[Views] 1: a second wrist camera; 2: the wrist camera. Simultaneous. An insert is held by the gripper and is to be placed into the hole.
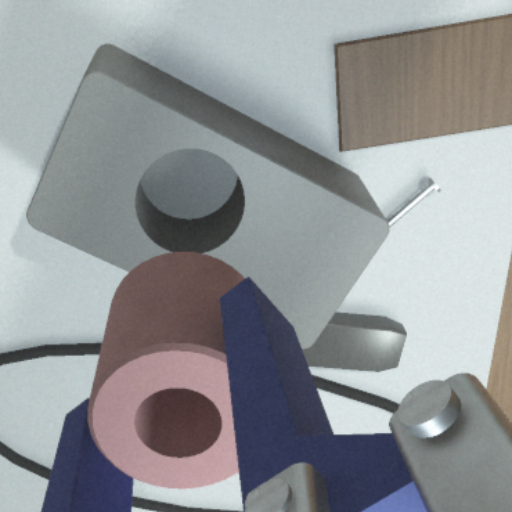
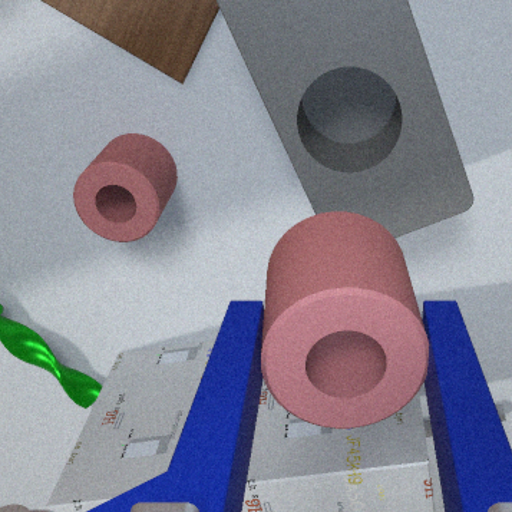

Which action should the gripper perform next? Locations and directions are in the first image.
Swing the insert's back end 2° right and 2° to the near side, pivoting on its leading end. Move the insert 1.8 mm right and 6.8 mm to the far side. Then slide it straight in.
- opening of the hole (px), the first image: (189, 203)
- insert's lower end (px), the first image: (184, 320)
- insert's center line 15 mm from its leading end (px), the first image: (181, 370)
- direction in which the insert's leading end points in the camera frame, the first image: [0.04, -0.56, 0.82]
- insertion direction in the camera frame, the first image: [0.00, -0.53, 0.85]
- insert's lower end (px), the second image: (336, 276)
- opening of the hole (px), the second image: (349, 121)
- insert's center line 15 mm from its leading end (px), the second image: (341, 319)
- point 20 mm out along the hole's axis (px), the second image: (350, 145)
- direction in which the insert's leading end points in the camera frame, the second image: [-0.06, -0.53, 0.84]
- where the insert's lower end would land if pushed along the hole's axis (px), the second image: (339, 145)
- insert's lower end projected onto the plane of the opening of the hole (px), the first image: (181, 177)
